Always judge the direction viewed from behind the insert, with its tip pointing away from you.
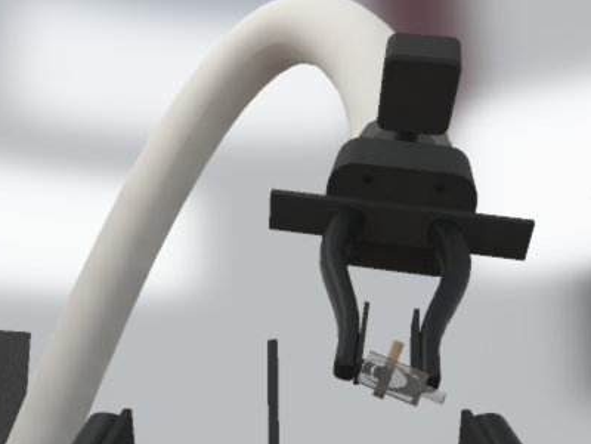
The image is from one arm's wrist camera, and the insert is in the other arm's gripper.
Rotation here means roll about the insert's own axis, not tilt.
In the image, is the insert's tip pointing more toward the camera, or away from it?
toward

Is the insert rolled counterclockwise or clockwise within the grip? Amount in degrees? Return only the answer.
counterclockwise, 14 deg

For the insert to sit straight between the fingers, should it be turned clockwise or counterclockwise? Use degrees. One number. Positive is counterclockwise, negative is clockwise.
-14
